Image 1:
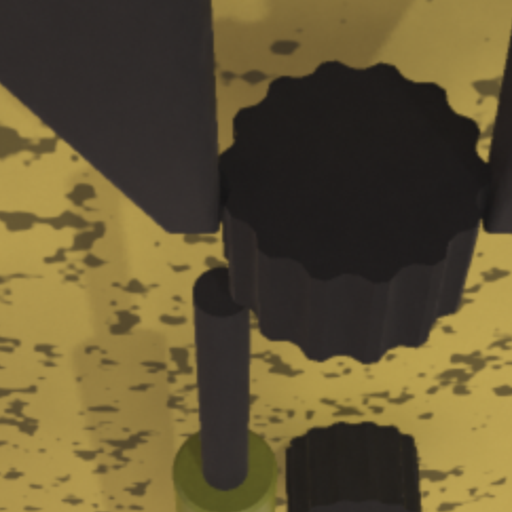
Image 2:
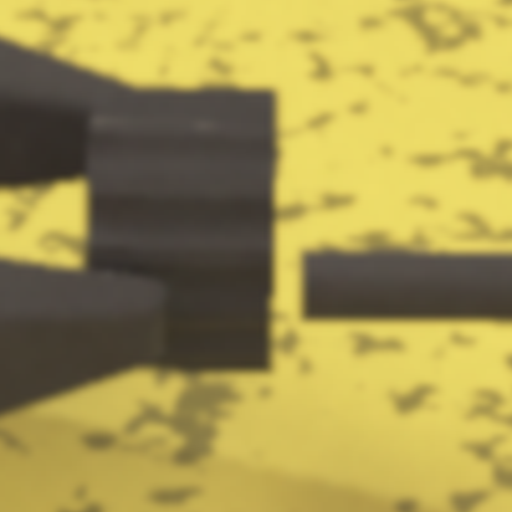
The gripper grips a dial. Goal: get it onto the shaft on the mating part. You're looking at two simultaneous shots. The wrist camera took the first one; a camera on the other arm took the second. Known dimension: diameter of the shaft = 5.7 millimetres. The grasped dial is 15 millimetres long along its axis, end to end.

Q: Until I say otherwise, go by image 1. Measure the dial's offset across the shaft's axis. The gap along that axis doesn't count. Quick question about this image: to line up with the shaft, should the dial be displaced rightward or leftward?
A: It should be displaced leftward.

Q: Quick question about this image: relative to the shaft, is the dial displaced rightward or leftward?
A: It's displaced rightward.

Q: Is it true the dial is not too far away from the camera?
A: No

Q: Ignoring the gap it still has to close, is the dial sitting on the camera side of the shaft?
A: No
